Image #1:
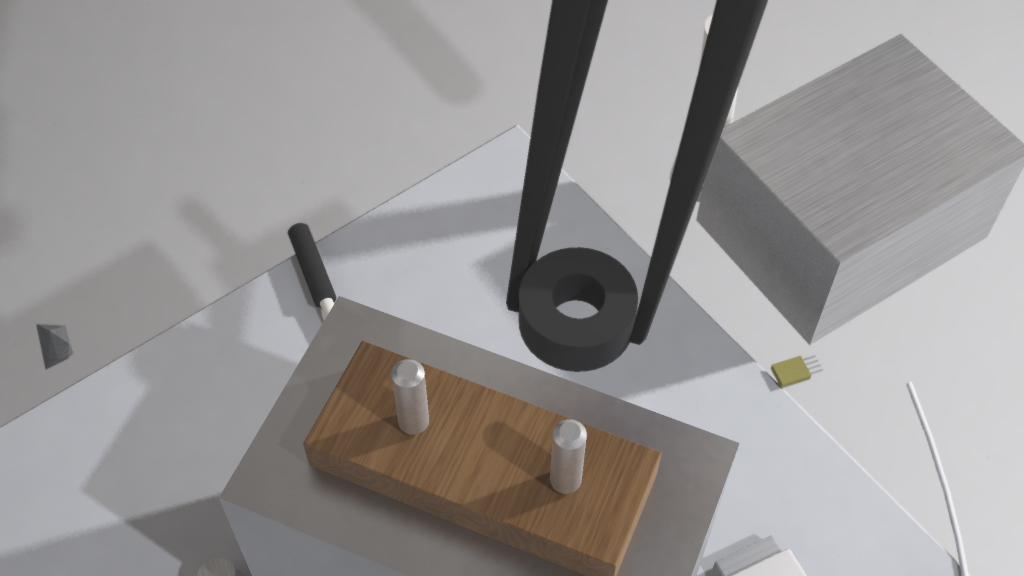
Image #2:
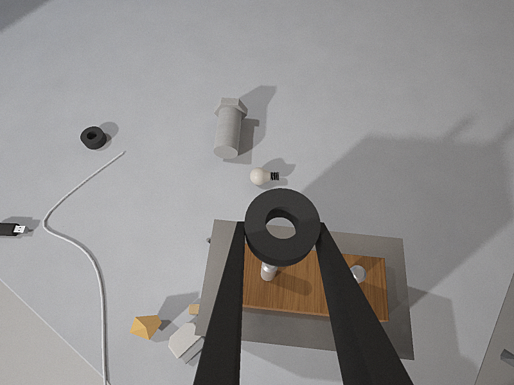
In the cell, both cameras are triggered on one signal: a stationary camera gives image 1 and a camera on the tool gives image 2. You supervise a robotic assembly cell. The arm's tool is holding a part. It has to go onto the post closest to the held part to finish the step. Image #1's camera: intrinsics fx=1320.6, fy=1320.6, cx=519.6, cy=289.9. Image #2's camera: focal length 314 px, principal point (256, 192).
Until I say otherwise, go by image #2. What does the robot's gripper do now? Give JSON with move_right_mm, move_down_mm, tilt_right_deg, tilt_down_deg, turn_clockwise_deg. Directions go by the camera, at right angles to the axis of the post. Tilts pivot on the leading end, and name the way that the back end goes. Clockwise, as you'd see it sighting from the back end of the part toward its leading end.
{"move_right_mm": -0.9, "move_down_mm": 0.3, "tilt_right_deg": 0, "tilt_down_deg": 0, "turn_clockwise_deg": 0}
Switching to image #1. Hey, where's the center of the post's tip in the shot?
(570, 431)
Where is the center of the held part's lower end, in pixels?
(576, 322)
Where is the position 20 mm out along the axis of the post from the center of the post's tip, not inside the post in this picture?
(573, 398)
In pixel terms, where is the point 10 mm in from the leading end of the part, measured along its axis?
(578, 301)
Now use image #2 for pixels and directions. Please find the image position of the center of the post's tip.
(270, 263)
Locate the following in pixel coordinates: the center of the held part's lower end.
(279, 232)
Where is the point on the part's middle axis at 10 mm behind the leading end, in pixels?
(281, 224)
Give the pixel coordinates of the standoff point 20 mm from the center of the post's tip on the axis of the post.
(272, 255)
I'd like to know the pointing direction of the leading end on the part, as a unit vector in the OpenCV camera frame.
[-0.01, 0.42, 0.91]
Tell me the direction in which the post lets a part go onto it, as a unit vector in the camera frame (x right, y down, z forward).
[-0.01, 0.42, 0.91]
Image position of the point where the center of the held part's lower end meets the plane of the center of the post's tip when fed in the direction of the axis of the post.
(271, 263)
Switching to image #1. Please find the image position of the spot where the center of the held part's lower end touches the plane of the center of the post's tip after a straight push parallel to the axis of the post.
(567, 431)
